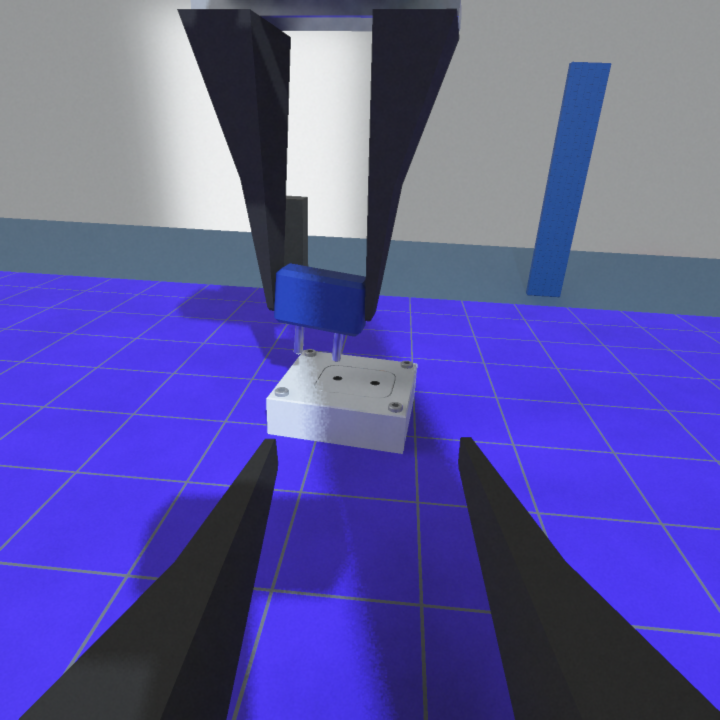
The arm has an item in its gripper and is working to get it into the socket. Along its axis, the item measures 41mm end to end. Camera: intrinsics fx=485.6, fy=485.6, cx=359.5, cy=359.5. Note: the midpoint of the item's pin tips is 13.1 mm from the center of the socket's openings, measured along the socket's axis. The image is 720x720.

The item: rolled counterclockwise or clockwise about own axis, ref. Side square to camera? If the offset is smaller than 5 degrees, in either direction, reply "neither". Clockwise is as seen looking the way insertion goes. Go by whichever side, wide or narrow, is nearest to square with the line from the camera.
Clockwise
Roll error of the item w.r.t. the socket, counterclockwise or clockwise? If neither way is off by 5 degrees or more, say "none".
none
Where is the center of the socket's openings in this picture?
[356, 380]
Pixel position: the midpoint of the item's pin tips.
[316, 356]
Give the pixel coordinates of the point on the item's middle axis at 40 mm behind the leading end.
[324, 275]
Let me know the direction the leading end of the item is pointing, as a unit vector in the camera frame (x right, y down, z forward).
[-0.12, 0.90, 0.41]
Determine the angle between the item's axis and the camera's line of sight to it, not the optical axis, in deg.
65.4 degrees
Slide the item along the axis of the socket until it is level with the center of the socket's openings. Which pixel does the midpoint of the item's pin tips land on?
[316, 380]
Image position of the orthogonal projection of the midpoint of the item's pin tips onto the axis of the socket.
[357, 356]
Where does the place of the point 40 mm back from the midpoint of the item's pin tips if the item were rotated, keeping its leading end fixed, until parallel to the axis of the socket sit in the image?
[317, 274]
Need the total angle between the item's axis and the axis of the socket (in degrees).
4.6 degrees
